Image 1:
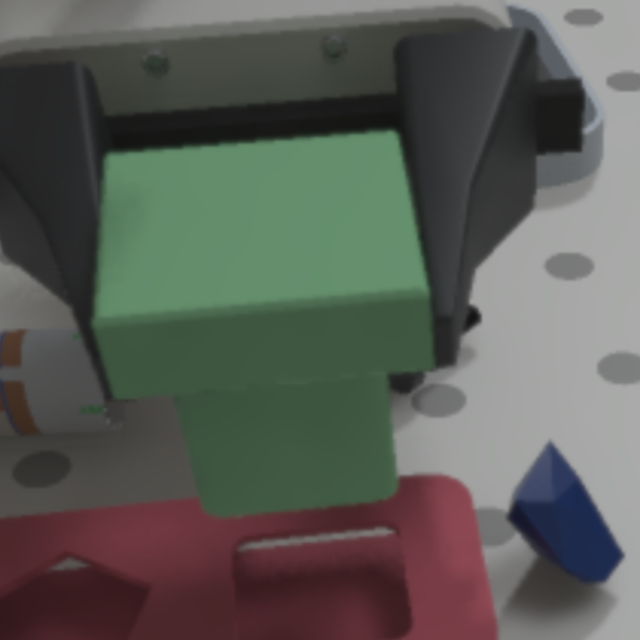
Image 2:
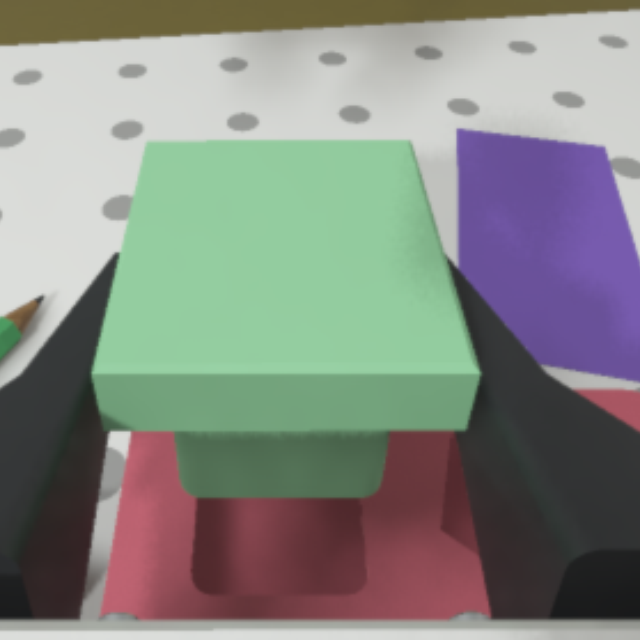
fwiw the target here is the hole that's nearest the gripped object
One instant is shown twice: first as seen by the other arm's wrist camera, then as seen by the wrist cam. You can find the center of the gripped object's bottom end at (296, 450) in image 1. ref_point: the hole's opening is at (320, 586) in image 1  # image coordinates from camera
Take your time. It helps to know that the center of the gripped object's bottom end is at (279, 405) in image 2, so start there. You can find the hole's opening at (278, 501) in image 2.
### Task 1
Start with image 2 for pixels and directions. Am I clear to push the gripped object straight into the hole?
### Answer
Yes. It's lined up and straight, so push it straight in.

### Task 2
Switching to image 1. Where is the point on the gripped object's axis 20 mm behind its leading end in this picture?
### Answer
(281, 362)

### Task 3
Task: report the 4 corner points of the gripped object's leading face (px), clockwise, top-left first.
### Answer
(205, 404), (378, 387), (395, 499), (207, 519)

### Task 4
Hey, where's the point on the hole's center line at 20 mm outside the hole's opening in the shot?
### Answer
(307, 515)

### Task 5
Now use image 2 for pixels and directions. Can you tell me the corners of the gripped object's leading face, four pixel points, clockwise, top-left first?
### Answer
(198, 333), (356, 333), (378, 494), (183, 495)

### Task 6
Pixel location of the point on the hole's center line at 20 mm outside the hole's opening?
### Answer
(279, 452)

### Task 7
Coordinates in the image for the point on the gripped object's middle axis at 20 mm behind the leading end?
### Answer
(280, 341)

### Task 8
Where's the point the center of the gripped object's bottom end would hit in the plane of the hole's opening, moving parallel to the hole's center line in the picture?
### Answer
(277, 501)

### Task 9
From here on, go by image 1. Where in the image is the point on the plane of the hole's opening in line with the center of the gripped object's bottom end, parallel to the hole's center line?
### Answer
(320, 585)
